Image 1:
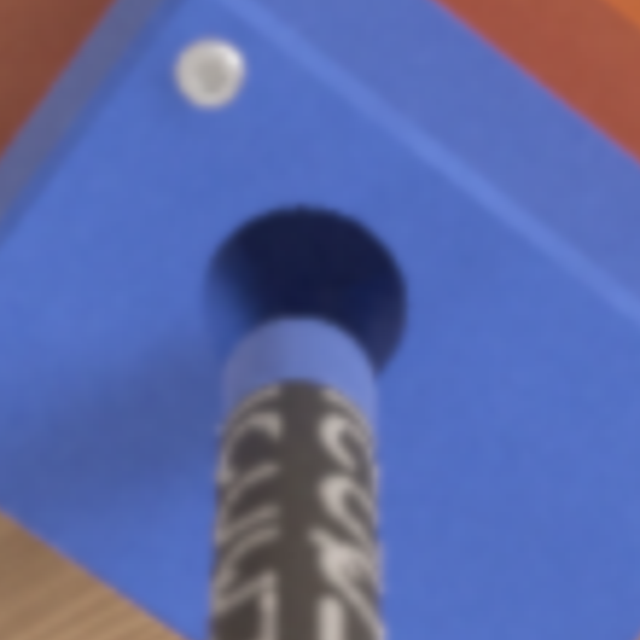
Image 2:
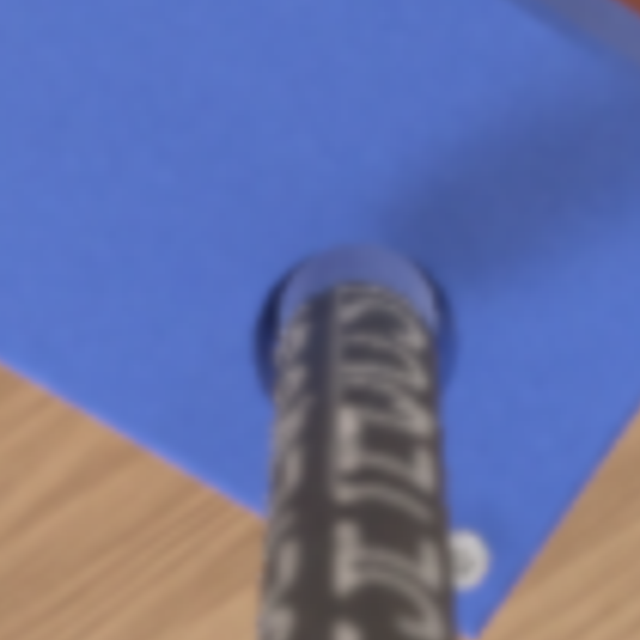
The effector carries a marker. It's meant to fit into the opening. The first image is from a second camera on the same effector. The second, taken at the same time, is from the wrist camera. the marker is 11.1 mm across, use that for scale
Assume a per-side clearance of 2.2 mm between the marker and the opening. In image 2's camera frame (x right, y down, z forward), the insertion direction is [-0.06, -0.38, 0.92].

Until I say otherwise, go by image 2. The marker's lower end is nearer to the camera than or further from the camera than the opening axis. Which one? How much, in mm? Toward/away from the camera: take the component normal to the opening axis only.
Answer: 4.0 mm nearer
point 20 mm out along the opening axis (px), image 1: (285,416)
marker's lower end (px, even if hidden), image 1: (297,384)
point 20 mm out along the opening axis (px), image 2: (373,433)
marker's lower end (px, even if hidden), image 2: (357,313)
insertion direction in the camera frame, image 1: [0.07, -0.54, 0.84]
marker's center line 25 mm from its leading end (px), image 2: (357,420)
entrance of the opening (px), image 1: (304,305)
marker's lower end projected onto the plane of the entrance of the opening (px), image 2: (353,293)
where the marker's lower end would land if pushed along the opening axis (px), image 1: (302,357)
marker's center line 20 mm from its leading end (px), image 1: (296,507)
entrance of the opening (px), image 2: (355,346)

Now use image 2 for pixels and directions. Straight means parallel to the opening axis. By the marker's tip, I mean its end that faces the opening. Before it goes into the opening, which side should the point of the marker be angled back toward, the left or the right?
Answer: It should be angled back toward the left.

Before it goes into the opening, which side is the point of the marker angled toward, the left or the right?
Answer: It's angled toward the right.

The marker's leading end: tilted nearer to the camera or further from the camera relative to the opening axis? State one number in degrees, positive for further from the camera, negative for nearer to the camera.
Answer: 1.4

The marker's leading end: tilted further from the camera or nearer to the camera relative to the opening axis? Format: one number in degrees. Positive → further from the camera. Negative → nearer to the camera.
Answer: 1.4
